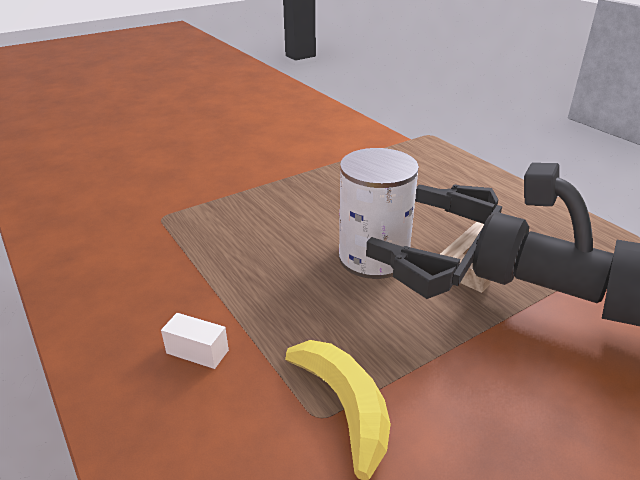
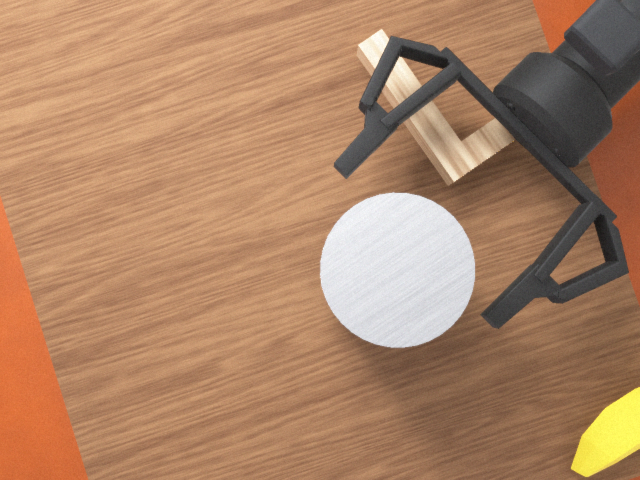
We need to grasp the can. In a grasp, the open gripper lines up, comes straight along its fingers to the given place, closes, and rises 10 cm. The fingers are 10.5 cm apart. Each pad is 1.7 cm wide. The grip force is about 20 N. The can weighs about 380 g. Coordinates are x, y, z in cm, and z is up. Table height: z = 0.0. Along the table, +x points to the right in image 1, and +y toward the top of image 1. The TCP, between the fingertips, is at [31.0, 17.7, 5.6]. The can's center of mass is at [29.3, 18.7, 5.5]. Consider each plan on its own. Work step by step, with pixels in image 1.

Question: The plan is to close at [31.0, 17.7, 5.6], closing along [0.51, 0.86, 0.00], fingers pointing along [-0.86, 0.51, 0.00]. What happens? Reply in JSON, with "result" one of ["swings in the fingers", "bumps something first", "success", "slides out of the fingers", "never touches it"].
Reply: Open fingertips: [371, 243] and [414, 194]
Their height above the table: 5.6 cm
Way in: clear.
The fingers overlap it by 1.7 cm from their tips.
They meet a corner or a slope.
That's too steep for friction to hold.
Answer: {"result": "slides out of the fingers"}

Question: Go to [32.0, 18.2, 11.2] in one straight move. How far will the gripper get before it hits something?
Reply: Path of the gripper's tip: [394, 217] to [407, 164]
Height above the table: 5.6 cm to 11.2 cm
Nothing is in the way.
Answer: All the way

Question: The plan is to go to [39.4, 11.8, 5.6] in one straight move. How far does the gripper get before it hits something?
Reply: Path of the gripper's tip: [394, 217] to [494, 252]
Height above the table: 5.6 cm to 5.6 cm
Nothing is in the way.
Answer: All the way
